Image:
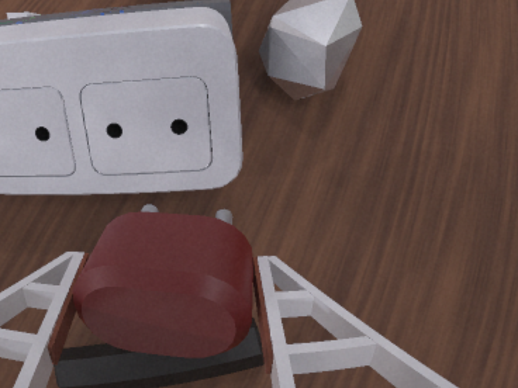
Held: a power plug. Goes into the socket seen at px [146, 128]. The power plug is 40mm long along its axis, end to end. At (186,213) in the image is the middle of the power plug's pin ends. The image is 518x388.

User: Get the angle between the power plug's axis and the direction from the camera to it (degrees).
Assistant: 33 degrees

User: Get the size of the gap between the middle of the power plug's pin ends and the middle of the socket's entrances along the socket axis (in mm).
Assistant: 21.3 mm

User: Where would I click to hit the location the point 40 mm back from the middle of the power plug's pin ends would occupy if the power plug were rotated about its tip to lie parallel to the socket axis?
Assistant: (179,329)

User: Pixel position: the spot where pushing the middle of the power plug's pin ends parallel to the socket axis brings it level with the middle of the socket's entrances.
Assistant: (189,174)

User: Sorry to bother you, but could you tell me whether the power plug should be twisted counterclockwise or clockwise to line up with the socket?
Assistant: Counterclockwise

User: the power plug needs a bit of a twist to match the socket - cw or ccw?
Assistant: ccw

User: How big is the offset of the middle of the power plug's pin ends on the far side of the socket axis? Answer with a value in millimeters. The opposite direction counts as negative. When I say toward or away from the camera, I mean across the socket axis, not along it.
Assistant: 12.2

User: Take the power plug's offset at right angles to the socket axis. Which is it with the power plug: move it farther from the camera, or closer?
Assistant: Move it closer to the camera, 12.2 mm.

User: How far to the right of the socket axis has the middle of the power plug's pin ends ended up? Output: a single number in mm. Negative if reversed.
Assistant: 14.7

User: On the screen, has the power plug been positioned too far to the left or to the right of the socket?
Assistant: It has been positioned too far to the right.

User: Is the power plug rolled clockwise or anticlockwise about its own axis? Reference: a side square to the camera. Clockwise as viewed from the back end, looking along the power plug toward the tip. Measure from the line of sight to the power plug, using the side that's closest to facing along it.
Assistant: Anticlockwise
